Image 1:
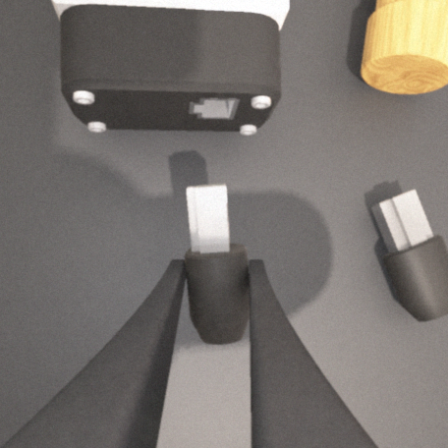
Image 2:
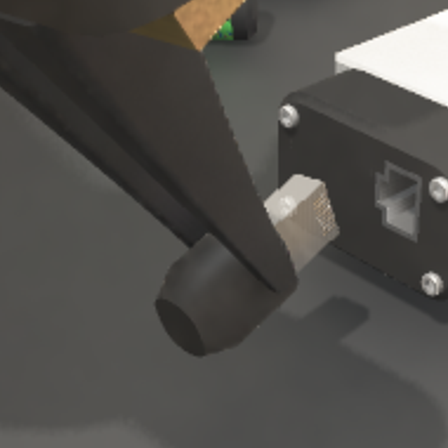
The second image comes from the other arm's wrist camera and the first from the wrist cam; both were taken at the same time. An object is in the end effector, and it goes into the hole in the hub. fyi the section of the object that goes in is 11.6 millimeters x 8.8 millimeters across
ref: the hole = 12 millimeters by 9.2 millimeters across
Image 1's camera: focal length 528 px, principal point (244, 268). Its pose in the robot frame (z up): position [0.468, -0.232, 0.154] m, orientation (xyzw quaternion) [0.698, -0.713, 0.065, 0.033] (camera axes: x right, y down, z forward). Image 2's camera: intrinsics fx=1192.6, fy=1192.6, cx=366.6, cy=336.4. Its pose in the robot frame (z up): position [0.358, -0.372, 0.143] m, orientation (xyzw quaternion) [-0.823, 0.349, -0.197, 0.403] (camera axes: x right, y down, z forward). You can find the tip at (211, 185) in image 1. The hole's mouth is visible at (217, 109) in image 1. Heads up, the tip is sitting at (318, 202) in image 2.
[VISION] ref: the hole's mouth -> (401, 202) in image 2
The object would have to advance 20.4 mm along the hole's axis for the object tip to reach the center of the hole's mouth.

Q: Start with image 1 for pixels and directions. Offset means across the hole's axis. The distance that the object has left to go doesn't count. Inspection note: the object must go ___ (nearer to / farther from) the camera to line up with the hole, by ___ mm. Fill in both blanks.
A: Farther from, 7.1 mm
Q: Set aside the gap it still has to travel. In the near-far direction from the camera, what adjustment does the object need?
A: Move it farther from the camera.
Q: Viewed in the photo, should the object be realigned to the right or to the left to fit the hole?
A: Right
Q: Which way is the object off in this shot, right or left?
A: It's off to the left.
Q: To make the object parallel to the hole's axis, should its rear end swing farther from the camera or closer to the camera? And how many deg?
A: closer, 14.0°
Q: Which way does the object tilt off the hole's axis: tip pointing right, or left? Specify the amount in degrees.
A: left, 3.2°
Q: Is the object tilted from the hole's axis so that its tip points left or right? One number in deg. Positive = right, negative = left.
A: -3.2
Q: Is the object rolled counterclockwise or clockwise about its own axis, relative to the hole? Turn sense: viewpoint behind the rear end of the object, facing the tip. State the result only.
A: counterclockwise
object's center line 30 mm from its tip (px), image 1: (220, 310)
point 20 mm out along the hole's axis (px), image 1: (219, 189)
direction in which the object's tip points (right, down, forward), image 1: [-0.07, -0.98, -0.20]
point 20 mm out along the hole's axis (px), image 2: (329, 239)
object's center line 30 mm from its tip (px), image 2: (206, 303)
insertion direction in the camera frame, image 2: [0.68, -0.42, 0.61]
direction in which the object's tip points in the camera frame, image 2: [0.61, -0.62, 0.48]
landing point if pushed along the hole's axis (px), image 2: (393, 166)
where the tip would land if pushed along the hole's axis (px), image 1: (209, 98)
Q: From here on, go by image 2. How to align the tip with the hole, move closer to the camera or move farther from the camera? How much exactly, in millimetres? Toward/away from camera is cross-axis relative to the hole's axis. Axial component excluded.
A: farther, 2.6 mm
